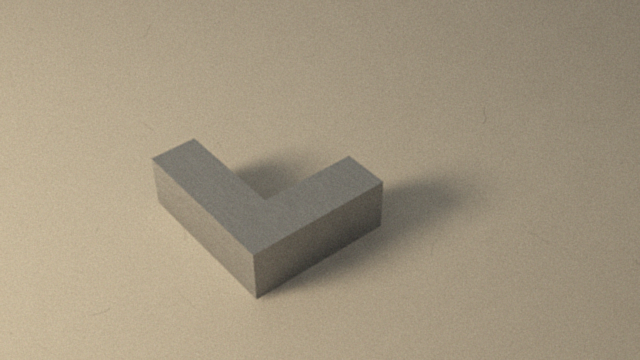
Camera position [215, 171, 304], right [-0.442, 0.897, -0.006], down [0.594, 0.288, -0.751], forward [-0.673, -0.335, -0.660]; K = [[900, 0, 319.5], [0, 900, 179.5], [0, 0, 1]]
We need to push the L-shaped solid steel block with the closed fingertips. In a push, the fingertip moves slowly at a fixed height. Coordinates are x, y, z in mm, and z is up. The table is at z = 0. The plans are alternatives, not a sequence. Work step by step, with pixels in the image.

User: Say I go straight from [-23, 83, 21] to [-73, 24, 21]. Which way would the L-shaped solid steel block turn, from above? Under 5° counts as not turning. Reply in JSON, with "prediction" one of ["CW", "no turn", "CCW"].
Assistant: Center of mass: [261, 214]
Path: [387, 288] to [314, 178]
Looking along the push, its line passes 30 mm right of the center of mass.
Pushing on the right turns it counterclockwise.
Answer: {"prediction": "CCW"}

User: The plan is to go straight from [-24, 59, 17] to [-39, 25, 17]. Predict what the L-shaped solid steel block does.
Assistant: Center of mass: [261, 214]
Path: [336, 276] to [284, 229]
The line of the push goes through the center of mass.
That leaves almost no lever to turn it.
Answer: It slides along with almost no turn.
